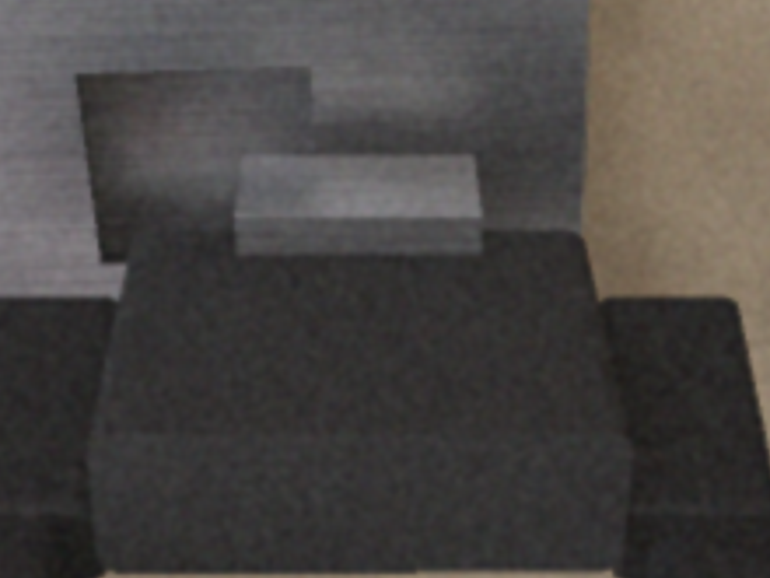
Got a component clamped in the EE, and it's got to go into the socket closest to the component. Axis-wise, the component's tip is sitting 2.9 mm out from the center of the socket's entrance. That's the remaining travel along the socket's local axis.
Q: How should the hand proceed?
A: Tilt the component's rear end 3 degrees further from the camera, pivoting on its tip. Twist it 2 degrees anticlockwise, as seen from its rear end. Shift the component 12 mm to the left and 4 mm nearer to the camera. Then slide it straight in.
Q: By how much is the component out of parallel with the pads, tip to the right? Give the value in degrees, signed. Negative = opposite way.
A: 0
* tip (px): [357, 248]
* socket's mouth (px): [202, 168]
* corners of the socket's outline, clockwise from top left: [74, 73], [310, 65], [321, 258], [100, 264]
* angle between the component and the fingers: 15 degrees
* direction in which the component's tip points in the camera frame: [-0.01, -0.45, 0.90]
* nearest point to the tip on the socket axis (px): [198, 191]
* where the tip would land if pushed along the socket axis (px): [357, 224]
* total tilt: 3 degrees
